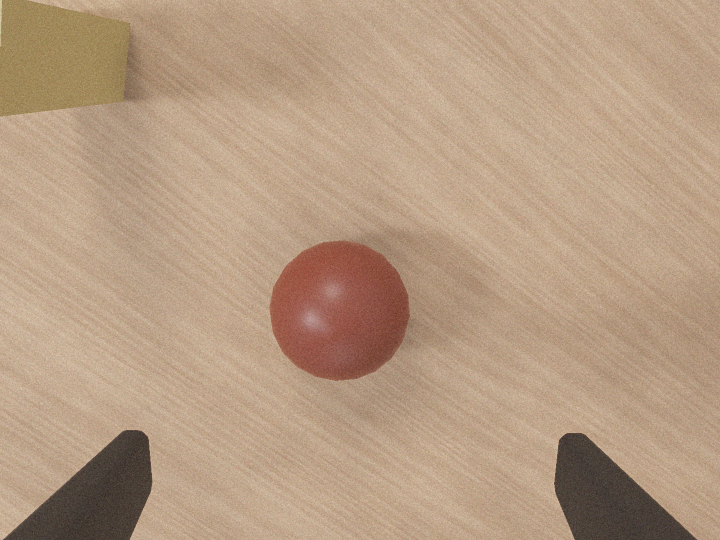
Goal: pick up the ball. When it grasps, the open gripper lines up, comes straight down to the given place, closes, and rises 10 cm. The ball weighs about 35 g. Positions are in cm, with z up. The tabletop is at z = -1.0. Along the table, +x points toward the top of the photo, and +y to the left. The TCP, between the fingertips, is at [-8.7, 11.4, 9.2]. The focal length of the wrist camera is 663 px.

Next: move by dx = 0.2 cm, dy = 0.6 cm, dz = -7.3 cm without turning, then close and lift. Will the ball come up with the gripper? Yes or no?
Yes
